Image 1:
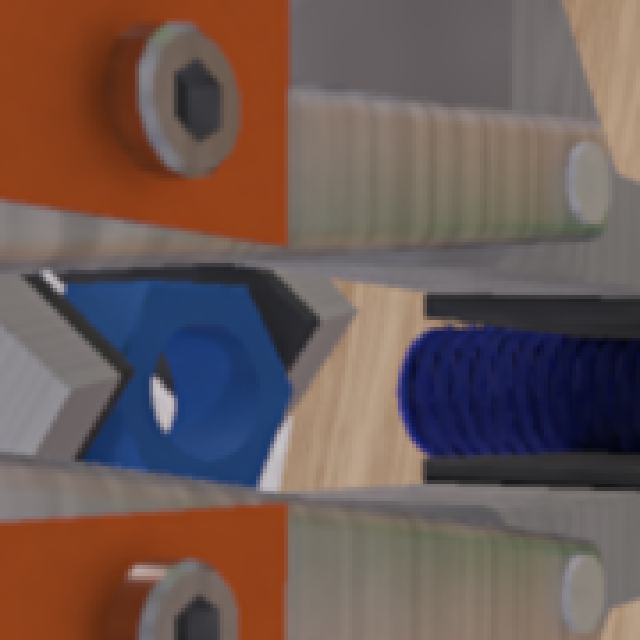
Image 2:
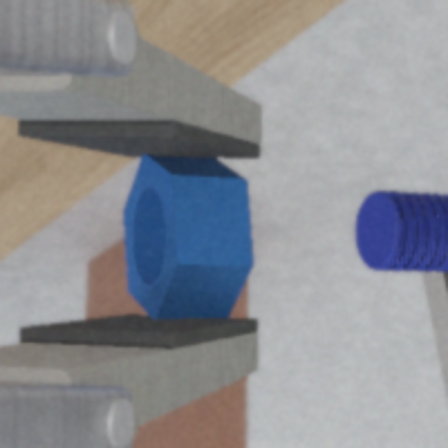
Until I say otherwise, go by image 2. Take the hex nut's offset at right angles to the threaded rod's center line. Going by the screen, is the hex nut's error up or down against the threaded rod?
The error is down on the screen.

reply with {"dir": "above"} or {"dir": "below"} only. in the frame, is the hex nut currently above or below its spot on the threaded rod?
{"dir": "below"}

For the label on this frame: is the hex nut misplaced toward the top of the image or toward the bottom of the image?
Bottom

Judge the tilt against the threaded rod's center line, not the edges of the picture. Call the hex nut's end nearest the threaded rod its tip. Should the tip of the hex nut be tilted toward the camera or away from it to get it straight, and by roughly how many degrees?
Away from the camera, 2°

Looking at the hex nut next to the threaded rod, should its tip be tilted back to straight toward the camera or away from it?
Its tip should be tilted back away from the camera.
